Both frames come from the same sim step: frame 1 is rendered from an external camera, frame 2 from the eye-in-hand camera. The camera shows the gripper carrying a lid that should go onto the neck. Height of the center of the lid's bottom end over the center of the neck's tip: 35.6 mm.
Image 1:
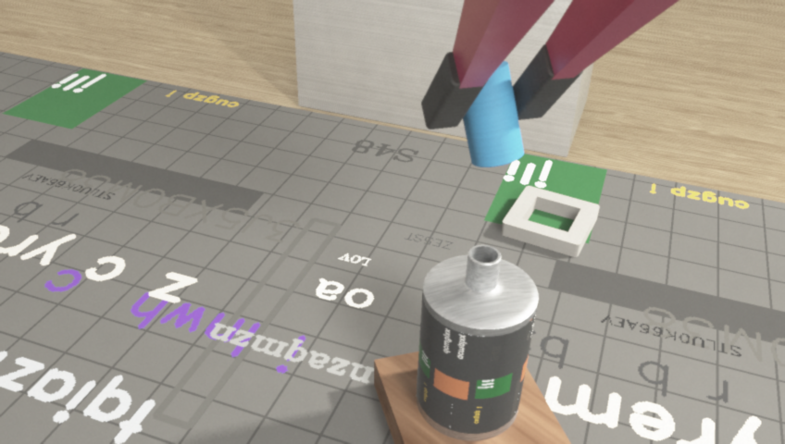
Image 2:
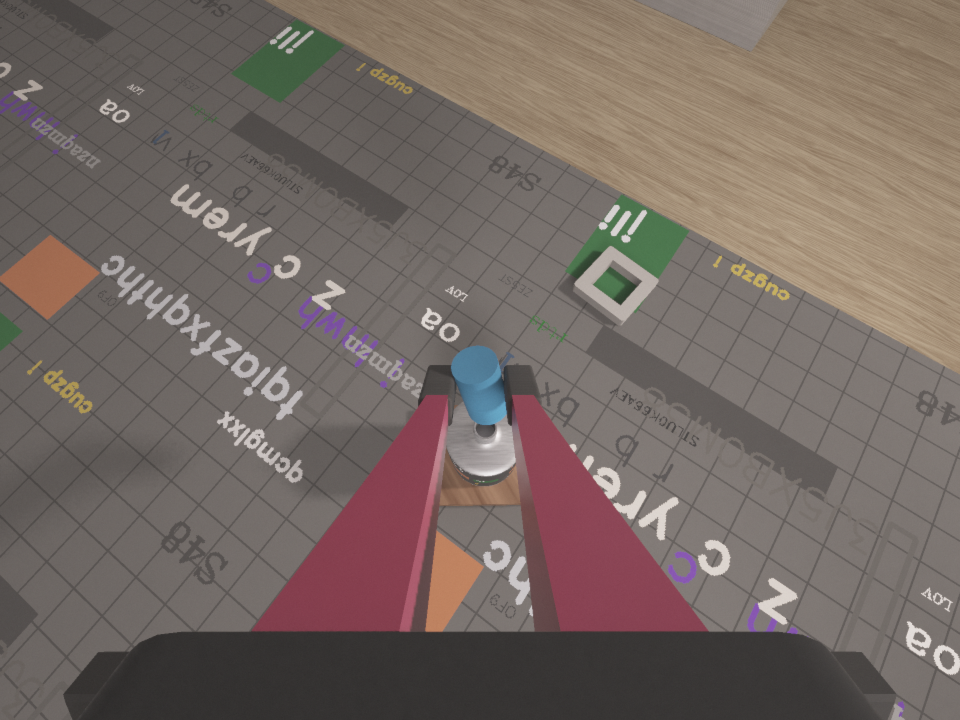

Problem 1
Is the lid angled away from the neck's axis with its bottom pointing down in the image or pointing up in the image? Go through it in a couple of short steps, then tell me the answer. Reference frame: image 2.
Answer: Bottom at (488,407)
20 mm back along its center line: (478,376)
If it were straight, that would be at (489,392)
The difference has a component of 16.5 px up in the image
At about 2.85 px/mm, that's 16.5 / 2.85 = 5.8 mm
Its rear end leans asin(5.8 / 20) = 17° that way, so its bottom points down in the image
Answer: Down

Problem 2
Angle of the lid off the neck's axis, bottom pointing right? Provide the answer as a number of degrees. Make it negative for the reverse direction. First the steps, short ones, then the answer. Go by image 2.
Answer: Bottom at (488,407)
20 mm back along its center line: (478,376)
If it were straight, that would be at (489,392)
The difference has a component of 10.8 px left
At about 2.97 px/mm, that's 10.8 / 2.97 = 3.6 mm
Its rear end leans asin(3.6 / 20) = 10° that way, so its bottom points right
Answer: +10
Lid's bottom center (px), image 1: (497,158)
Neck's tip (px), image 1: (484,254)
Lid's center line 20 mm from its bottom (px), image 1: (485,92)
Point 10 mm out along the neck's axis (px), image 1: (487,229)
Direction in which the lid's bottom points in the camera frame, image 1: [0.23, 0.91, 0.35]
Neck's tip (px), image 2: (485,427)
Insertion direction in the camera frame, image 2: [0.00, 0.34, 0.94]
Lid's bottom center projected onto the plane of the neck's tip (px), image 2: (486,427)
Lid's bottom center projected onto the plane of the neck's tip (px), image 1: (486,253)
